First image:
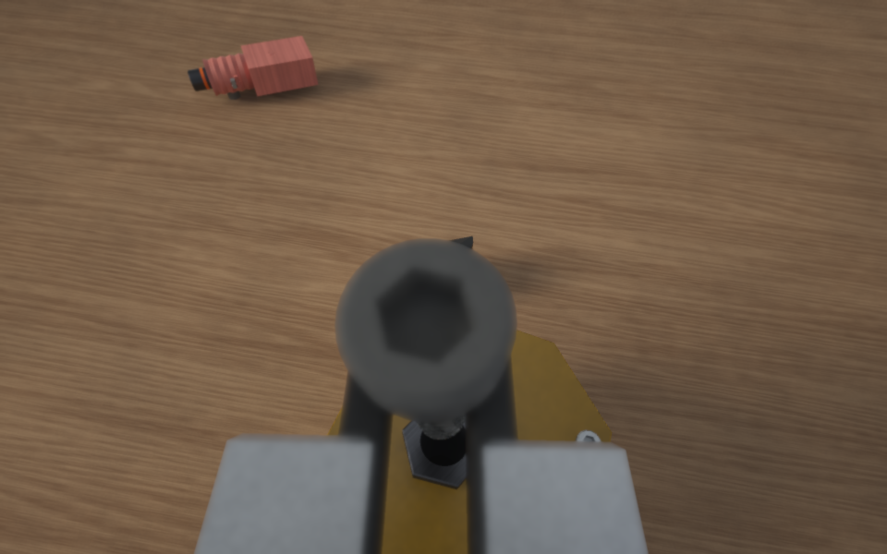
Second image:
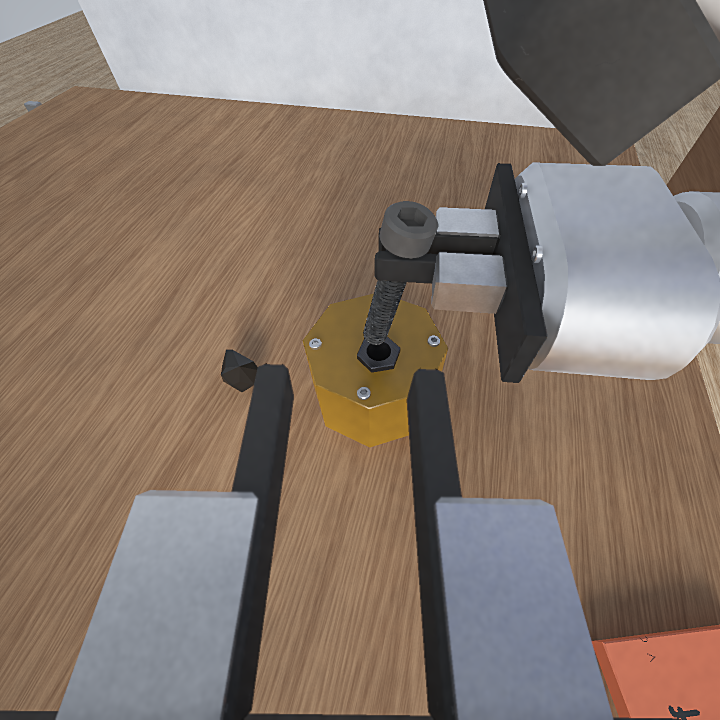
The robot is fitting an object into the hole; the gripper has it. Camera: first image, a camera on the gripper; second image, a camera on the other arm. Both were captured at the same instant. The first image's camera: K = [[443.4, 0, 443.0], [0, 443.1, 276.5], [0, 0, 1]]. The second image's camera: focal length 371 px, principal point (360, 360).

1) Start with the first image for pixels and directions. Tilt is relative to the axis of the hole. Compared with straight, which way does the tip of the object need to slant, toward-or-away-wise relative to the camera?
Toward the camera
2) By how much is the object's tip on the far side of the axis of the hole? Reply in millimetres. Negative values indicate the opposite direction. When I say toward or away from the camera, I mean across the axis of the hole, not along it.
+2
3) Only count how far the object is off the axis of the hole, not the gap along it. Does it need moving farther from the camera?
No.
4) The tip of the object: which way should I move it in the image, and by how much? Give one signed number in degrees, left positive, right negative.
2°
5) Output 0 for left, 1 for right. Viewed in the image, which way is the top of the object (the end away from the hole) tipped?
0
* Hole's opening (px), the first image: (444, 440)
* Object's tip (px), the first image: (440, 414)
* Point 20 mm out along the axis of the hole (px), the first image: (447, 415)
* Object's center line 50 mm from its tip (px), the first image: (432, 362)
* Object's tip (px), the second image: (374, 335)
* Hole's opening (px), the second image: (378, 350)
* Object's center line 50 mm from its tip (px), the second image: (398, 260)
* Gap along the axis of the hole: 15 mm
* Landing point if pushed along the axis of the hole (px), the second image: (374, 352)
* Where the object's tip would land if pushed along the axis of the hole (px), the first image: (438, 432)
